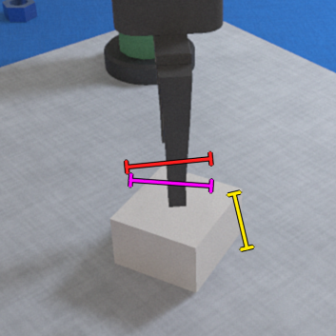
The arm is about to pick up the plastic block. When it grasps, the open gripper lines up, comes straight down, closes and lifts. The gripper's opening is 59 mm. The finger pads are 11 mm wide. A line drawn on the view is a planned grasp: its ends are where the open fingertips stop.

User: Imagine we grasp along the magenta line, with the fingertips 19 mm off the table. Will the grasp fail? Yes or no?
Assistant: Yes
